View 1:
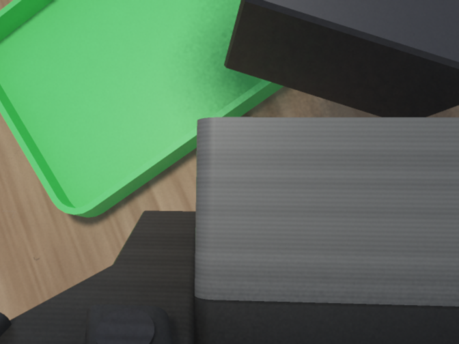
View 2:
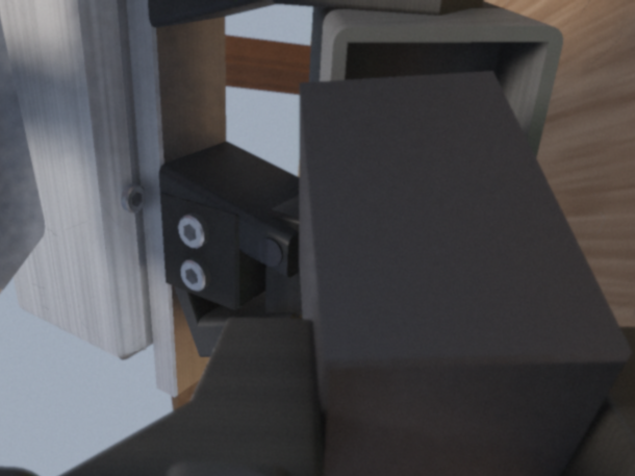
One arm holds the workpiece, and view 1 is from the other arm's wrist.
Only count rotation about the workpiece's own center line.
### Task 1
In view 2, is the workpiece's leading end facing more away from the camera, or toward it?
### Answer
Away
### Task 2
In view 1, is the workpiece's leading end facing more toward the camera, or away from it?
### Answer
Toward
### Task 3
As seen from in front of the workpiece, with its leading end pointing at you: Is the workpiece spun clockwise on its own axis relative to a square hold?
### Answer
Yes
